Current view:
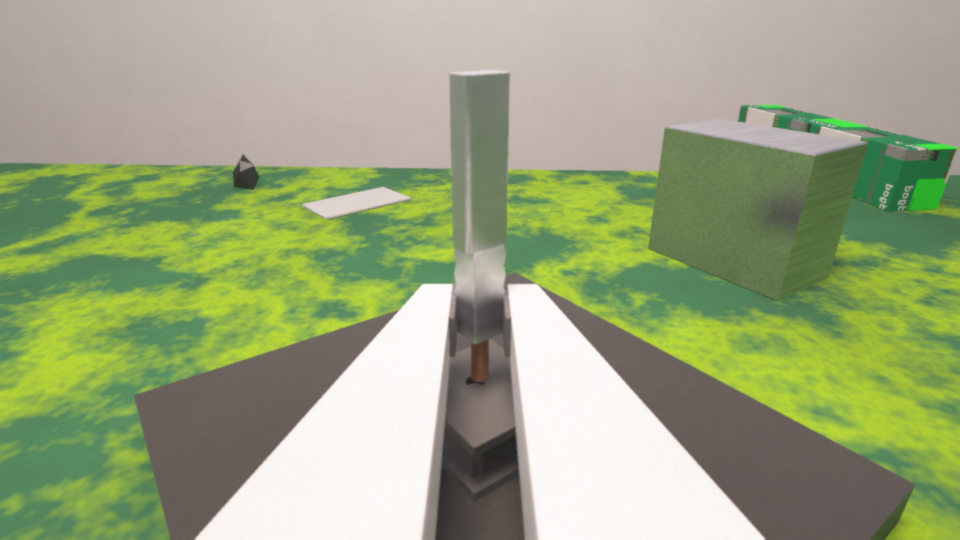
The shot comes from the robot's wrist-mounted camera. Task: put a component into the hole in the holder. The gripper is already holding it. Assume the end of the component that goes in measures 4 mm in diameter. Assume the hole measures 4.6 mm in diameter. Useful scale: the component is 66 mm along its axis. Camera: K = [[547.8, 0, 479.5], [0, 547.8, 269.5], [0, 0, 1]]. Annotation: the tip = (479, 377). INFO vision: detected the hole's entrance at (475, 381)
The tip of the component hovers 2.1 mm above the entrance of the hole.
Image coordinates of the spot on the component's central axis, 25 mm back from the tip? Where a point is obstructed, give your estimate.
(479, 278)

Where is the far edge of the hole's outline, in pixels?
(475, 375)

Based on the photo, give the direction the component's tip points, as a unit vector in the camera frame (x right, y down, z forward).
[0.00, 0.91, 0.42]

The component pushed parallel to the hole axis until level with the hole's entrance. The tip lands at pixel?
(479, 384)

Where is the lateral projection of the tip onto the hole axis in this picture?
(475, 373)

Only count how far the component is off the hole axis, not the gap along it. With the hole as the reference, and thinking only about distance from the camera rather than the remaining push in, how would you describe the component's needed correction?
Further from the camera

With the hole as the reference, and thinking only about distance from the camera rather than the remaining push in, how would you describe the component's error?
Closer to the camera than the target

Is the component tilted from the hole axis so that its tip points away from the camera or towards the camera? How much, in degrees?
0°

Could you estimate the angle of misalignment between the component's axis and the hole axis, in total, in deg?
0
